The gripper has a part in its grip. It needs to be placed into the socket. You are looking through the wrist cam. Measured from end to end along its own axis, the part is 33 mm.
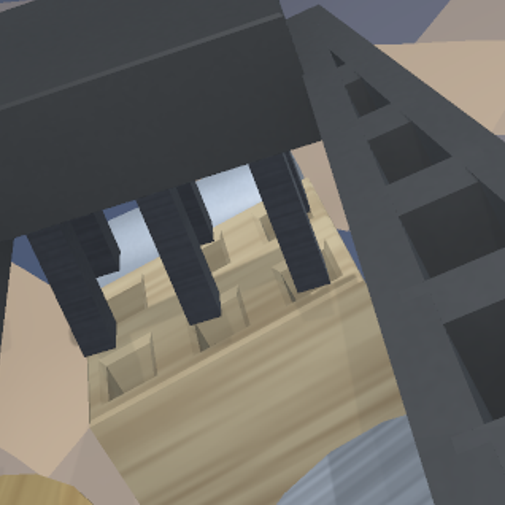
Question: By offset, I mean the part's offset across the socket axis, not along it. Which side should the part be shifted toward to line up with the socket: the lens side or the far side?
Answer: the far side

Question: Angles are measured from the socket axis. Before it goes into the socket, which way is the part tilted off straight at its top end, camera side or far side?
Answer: Camera side

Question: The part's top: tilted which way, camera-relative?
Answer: Toward the camera.

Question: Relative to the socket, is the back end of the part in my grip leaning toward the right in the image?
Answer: Yes

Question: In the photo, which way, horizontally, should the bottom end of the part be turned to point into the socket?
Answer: Right

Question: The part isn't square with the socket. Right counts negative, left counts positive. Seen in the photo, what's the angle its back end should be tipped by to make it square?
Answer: 7°

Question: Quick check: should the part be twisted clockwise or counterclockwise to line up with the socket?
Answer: counterclockwise

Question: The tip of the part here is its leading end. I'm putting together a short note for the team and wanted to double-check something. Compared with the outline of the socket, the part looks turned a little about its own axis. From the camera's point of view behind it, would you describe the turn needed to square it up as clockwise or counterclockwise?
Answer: Counterclockwise

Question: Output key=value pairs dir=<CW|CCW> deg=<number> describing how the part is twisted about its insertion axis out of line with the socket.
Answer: dir=CW deg=7
